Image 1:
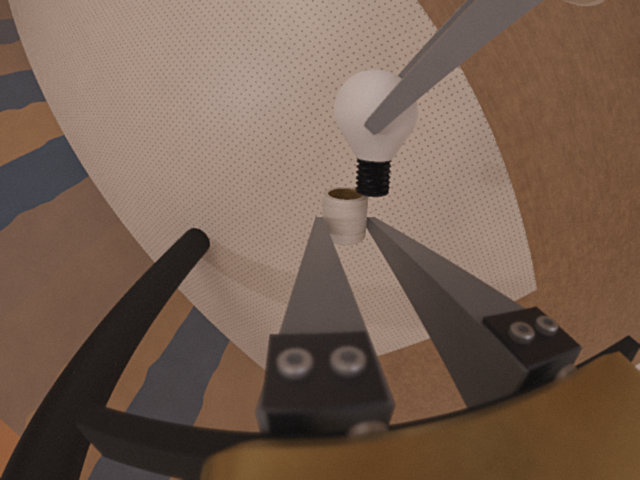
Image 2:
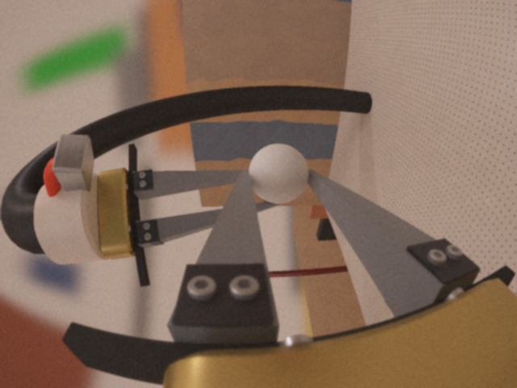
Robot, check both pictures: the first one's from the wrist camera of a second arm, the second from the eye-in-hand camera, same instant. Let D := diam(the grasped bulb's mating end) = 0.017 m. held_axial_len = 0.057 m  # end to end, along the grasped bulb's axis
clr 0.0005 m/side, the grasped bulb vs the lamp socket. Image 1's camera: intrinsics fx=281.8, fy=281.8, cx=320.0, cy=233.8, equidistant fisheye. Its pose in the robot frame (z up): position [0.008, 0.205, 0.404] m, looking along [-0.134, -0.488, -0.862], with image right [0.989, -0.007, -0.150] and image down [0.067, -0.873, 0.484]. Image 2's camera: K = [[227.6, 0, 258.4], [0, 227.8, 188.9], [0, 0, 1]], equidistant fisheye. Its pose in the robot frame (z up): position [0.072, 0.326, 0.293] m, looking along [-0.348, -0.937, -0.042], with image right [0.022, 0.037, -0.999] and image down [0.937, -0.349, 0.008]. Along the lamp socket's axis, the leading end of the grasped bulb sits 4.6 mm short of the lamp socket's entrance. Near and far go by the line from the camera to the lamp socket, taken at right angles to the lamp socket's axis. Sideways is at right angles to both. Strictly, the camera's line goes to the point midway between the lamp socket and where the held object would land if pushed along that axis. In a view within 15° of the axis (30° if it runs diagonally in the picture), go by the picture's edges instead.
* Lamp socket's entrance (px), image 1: [345, 193]
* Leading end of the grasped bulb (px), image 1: [372, 191]
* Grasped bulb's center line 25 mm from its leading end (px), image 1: [374, 140]
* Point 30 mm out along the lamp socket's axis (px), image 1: [346, 135]
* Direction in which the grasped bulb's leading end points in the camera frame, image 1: [0.01, 0.89, 0.46]
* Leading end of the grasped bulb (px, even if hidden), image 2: [271, 194]
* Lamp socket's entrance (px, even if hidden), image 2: [279, 180]
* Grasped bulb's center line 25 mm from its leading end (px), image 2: [275, 182]
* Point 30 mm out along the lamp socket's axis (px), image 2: [286, 164]
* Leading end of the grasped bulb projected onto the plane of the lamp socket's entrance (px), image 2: [270, 196]
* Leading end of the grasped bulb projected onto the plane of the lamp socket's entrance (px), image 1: [371, 200]
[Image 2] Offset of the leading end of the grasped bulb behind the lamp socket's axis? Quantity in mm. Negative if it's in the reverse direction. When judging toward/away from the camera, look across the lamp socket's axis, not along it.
-16
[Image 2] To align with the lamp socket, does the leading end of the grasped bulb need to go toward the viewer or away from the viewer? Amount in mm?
16 mm away
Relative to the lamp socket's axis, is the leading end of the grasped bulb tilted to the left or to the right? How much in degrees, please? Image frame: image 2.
0.1° left
